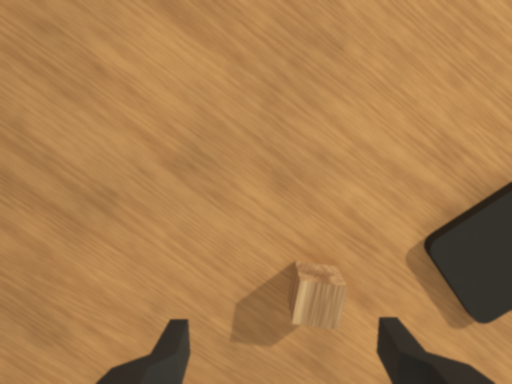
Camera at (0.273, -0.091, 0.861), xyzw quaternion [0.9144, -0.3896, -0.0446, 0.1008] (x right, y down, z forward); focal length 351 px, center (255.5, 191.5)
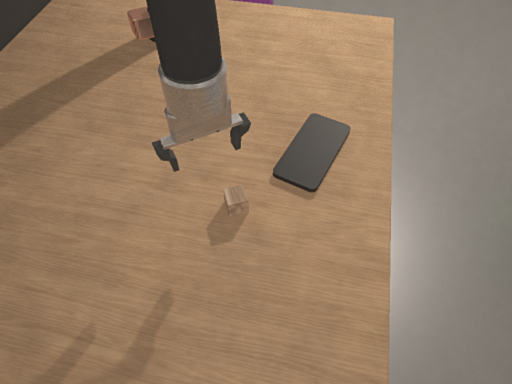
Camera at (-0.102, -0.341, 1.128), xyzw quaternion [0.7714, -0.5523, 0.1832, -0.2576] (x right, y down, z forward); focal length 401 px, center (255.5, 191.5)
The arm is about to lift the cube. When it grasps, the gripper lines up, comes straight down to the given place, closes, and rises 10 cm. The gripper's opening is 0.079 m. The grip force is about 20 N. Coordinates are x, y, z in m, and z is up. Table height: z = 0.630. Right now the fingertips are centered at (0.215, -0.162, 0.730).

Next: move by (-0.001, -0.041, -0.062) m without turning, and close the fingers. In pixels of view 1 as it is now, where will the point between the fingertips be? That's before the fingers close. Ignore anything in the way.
(322, 315)

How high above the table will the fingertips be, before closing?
0.038 m

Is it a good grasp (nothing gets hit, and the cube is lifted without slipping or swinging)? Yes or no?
No

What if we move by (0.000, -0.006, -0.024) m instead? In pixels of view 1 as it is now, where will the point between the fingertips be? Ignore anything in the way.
(288, 313)

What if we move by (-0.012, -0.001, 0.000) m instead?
(264, 356)

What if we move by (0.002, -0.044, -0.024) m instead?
(345, 357)

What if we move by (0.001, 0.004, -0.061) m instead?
(271, 266)

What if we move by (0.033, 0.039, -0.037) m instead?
(268, 197)

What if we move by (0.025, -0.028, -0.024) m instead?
(357, 308)

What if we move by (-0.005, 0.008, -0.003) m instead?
(262, 328)
